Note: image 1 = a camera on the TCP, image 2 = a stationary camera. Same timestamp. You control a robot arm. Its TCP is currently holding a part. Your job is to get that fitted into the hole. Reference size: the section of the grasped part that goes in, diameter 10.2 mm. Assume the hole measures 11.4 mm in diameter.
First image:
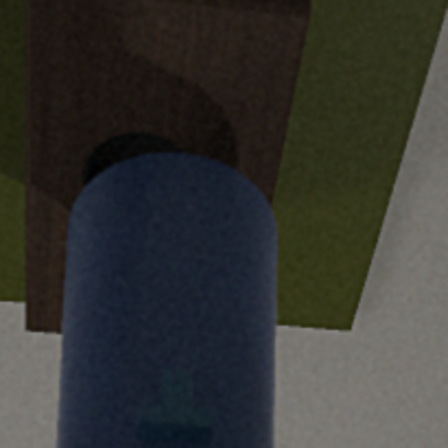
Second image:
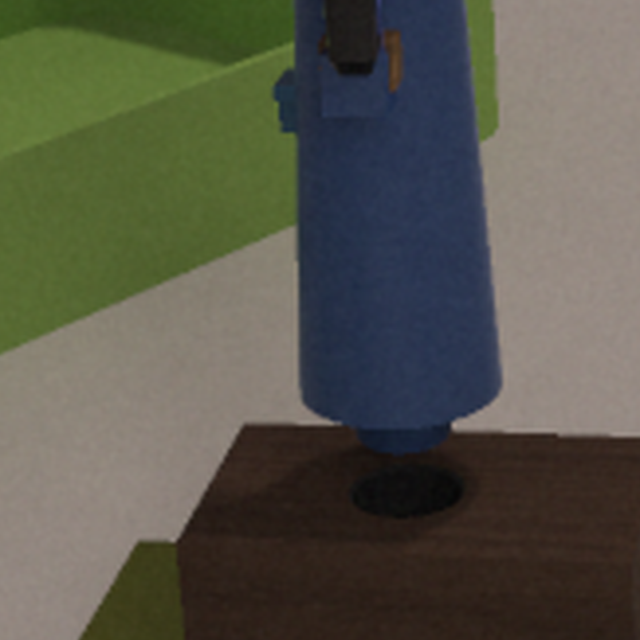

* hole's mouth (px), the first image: (138, 180)
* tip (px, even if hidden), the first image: (173, 204)
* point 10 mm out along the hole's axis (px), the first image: (134, 239)
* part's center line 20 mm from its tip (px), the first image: (169, 338)
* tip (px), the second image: (403, 433)
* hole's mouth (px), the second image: (407, 490)
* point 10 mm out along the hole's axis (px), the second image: (401, 404)
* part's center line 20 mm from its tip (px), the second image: (394, 260)
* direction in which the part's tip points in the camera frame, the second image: [0.04, 0.94, 0.35]
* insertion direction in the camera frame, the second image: [0.05, 0.94, 0.35]
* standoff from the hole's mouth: 4.8 mm
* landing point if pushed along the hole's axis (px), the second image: (406, 473)
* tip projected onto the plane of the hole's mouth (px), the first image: (174, 177)
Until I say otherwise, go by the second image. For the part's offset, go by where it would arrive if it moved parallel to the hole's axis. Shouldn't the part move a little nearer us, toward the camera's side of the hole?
Yes
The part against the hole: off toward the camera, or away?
away
